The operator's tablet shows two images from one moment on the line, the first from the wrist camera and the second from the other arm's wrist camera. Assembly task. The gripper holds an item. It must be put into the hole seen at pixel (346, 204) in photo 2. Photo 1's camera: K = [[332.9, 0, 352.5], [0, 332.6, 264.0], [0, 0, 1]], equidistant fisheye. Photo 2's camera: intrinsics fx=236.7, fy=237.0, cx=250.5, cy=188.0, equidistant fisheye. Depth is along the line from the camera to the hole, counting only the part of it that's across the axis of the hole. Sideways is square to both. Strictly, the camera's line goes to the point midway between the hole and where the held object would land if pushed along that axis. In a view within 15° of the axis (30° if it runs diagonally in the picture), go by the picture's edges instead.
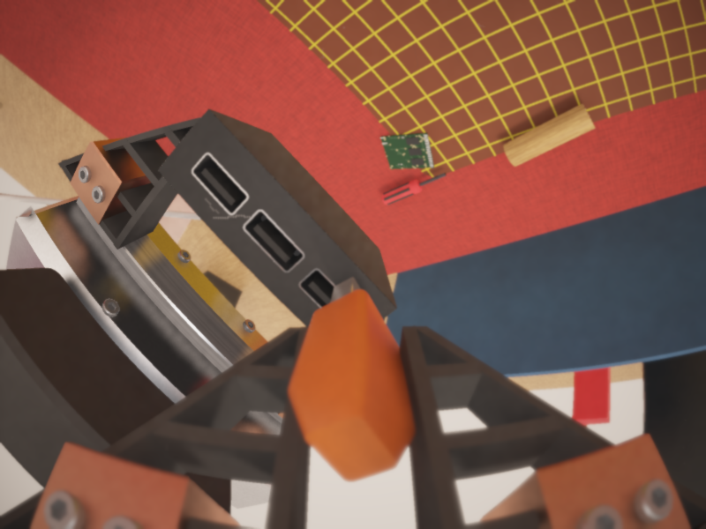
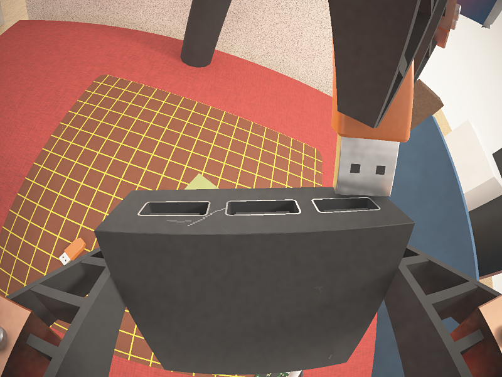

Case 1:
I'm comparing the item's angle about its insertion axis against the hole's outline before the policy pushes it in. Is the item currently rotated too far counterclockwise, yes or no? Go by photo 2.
No.
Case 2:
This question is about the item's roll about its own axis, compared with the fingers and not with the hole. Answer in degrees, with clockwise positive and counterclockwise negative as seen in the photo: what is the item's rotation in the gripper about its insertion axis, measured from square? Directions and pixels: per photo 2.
-29°
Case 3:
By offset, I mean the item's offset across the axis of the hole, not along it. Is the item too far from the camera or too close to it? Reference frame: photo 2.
Too far from the camera, by 5.5 mm.
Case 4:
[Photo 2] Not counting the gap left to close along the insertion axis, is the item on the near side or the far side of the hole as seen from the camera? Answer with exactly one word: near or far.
far
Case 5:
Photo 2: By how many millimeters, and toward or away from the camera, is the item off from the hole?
5.5 mm away from the camera.
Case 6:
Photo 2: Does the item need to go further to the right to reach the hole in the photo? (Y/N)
N
